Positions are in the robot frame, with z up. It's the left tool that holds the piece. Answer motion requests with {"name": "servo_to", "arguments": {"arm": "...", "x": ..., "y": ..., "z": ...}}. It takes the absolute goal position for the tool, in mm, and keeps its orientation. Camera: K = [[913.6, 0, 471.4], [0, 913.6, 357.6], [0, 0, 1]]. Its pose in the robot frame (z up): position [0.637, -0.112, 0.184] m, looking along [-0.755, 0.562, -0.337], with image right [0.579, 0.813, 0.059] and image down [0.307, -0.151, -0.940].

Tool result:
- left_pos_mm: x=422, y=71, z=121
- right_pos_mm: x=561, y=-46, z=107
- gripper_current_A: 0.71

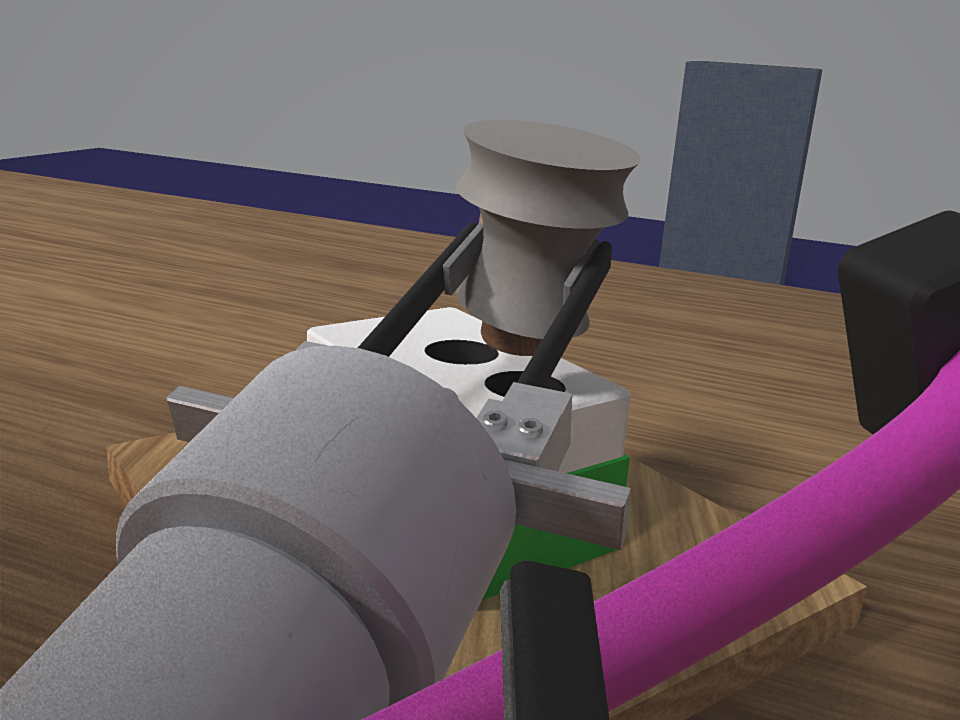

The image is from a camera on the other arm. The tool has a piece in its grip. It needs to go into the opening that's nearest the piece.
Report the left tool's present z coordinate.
121 mm
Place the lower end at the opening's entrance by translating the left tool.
{"name": "servo_to", "arguments": {"arm": "left", "x": 424, "y": 75, "z": 105}}
